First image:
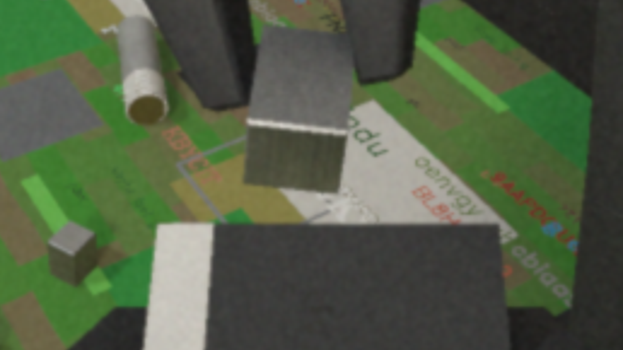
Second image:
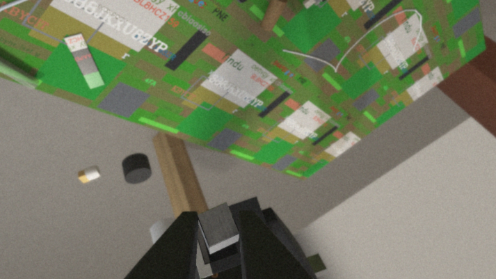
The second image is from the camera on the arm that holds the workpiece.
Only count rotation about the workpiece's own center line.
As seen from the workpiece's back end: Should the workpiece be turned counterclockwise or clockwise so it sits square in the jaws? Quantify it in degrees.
clockwise, 23°
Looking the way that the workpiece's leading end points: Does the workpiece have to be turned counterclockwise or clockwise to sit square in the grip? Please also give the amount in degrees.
clockwise, 23°
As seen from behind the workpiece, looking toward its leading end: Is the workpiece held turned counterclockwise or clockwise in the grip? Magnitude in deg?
counterclockwise, 23°
